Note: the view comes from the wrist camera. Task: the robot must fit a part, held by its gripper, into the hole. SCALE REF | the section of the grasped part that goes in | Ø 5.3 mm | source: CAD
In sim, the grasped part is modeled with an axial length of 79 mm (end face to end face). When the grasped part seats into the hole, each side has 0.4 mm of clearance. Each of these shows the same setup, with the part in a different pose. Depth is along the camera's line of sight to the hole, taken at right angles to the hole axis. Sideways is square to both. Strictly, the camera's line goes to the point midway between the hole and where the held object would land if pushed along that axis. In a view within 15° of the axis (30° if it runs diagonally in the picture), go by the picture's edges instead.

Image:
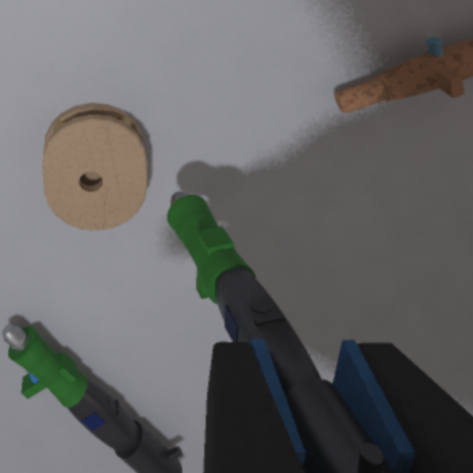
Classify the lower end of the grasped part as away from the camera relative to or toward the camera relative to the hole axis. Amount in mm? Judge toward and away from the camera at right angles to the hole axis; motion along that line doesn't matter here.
Away, 6.0 mm

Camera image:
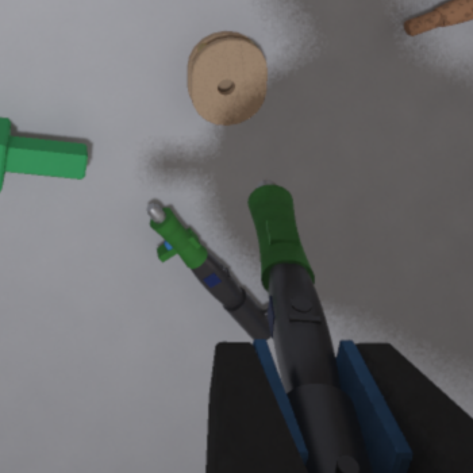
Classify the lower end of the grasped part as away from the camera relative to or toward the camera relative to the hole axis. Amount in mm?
Toward, 4.8 mm

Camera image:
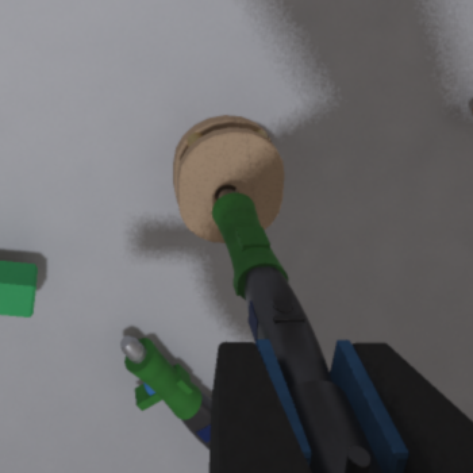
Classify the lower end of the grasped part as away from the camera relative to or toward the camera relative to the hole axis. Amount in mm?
0.0 mm

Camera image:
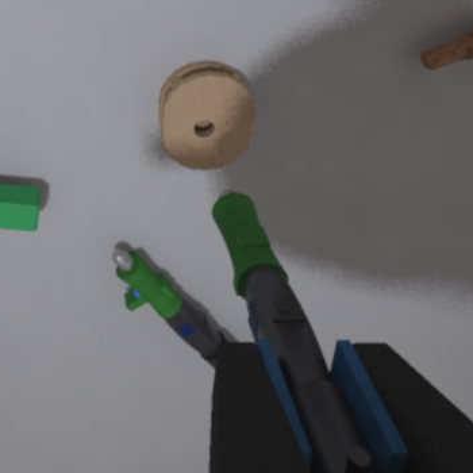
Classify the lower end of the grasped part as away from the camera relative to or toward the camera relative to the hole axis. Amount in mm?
Away, 1.6 mm

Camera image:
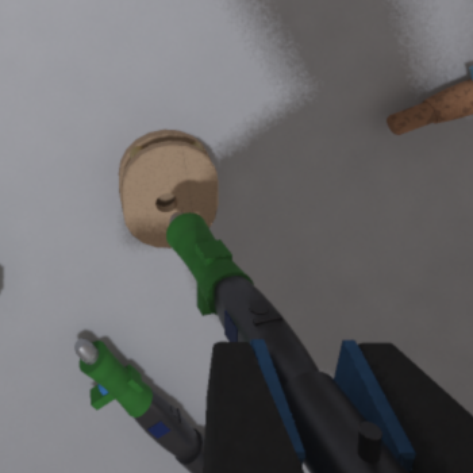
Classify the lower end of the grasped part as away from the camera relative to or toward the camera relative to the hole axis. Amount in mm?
Toward, 3.3 mm

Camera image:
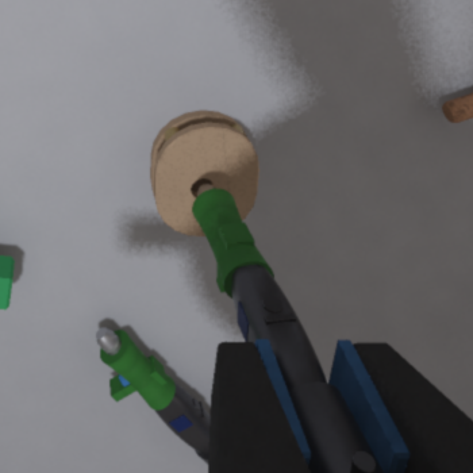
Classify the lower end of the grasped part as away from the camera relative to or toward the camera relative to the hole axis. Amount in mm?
Toward, 1.2 mm
